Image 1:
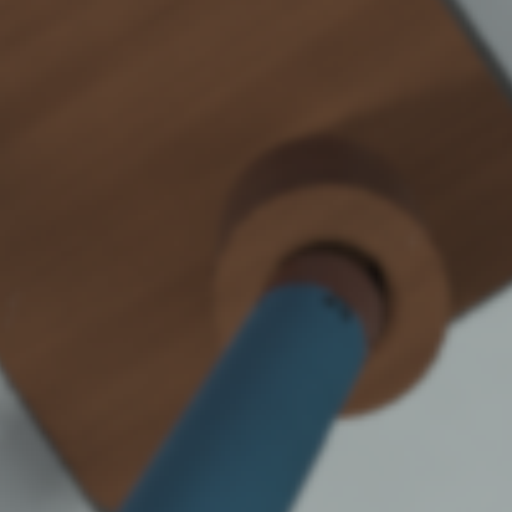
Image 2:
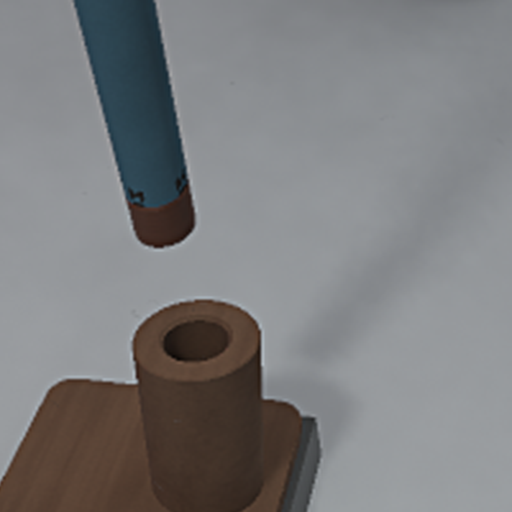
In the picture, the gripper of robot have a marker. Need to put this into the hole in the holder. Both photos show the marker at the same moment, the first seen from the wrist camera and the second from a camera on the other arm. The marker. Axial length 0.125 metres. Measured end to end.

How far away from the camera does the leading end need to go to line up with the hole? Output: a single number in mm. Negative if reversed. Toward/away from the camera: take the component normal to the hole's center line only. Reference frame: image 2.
-3
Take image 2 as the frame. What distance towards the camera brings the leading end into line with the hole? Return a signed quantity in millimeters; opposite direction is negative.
3
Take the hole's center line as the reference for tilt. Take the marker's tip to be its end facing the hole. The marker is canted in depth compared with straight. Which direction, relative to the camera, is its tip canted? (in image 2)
Away from the camera
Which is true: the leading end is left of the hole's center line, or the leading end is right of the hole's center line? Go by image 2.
Left
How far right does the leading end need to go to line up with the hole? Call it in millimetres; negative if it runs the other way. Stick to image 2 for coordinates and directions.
4
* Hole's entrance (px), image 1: (330, 303)
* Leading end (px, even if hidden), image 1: (324, 307)
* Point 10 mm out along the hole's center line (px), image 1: (333, 319)
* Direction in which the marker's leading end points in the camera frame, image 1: [0.29, -0.17, 0.94]
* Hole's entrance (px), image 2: (195, 337)
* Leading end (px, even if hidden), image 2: (165, 227)
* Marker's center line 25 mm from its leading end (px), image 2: (144, 135)
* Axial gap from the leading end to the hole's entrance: 28 mm
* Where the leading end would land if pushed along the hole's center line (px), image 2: (176, 331)
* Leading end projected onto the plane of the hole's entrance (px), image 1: (318, 262)
